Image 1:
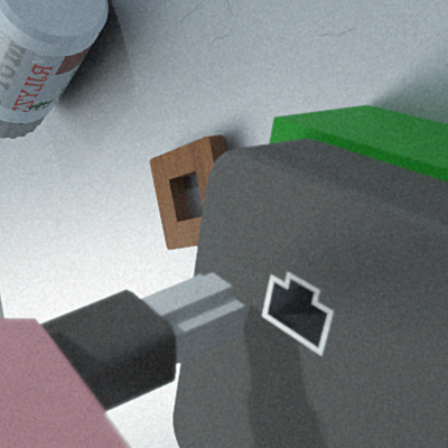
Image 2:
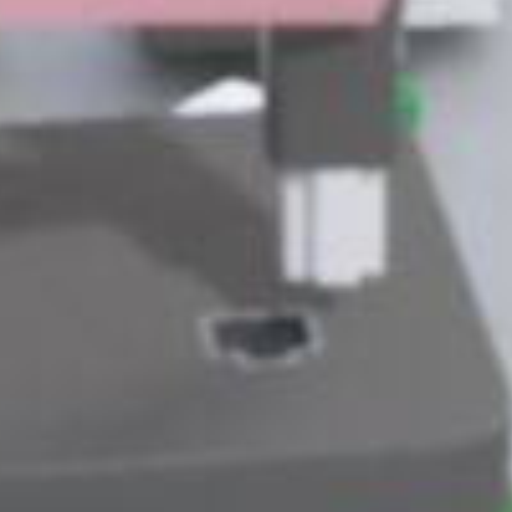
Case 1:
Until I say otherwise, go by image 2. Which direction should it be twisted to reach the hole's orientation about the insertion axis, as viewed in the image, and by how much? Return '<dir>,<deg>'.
counterclockwise,3
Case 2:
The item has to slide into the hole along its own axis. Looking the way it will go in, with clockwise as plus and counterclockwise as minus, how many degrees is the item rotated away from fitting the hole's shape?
+3°
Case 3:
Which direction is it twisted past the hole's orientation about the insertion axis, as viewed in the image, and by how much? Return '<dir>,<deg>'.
clockwise,3
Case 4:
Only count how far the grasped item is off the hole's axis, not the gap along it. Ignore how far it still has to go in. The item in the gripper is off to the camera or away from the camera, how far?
Away from the camera, 2 mm.
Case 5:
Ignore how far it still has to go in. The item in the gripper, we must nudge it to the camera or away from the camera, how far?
To the camera, 2 mm.
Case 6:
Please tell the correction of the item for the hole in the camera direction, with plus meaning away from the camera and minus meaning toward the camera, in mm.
-2 mm
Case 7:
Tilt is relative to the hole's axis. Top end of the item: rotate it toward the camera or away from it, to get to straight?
Toward
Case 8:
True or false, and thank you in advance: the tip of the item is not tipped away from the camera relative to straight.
True
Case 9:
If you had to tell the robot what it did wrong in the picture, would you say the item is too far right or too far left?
I'd say it's too far right.
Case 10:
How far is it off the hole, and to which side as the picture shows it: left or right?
8 mm to the right
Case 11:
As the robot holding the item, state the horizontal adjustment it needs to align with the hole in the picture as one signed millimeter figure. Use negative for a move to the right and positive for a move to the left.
+8 mm
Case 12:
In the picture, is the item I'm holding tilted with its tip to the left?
No
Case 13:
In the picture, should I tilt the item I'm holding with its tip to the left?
Yes
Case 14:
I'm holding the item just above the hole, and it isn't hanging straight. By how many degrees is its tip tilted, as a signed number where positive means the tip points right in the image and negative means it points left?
2°
